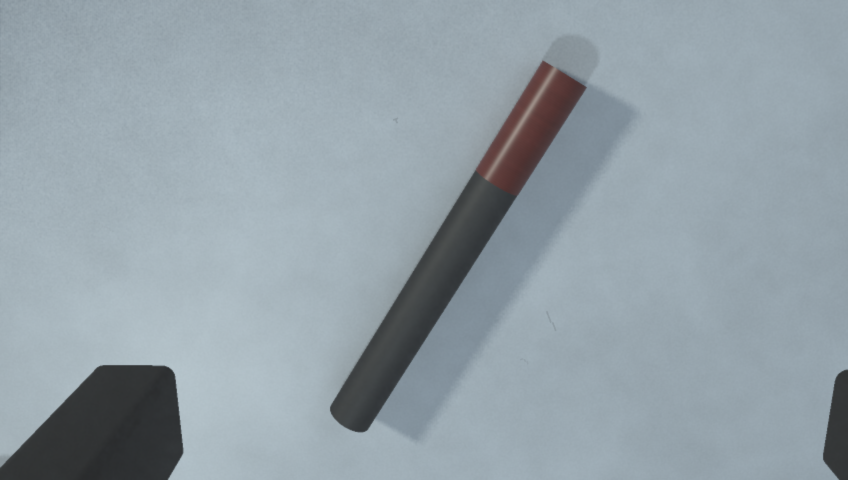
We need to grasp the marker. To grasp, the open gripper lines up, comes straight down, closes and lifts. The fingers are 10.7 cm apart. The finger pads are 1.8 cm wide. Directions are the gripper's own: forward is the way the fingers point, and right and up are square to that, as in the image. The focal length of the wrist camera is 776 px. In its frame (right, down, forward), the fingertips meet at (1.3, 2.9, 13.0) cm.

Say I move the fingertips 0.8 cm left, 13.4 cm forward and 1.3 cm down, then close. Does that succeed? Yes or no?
Yes

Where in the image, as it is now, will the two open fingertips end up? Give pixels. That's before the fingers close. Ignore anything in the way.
(291, 247) and (607, 247)

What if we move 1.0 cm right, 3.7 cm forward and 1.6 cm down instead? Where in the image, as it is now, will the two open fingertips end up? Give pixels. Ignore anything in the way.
(288, 392) and (779, 395)

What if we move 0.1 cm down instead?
(183, 413) and (823, 417)
